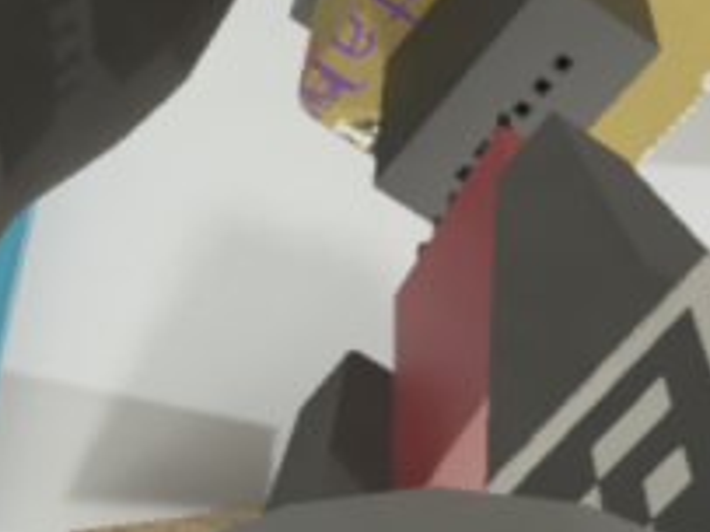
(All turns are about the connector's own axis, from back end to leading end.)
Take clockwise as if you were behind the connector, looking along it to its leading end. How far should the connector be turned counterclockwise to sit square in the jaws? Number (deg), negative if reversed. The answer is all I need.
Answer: -8
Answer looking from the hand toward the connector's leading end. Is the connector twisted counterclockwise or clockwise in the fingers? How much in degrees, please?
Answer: counterclockwise, 8 degrees
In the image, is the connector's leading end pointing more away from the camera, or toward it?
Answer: away
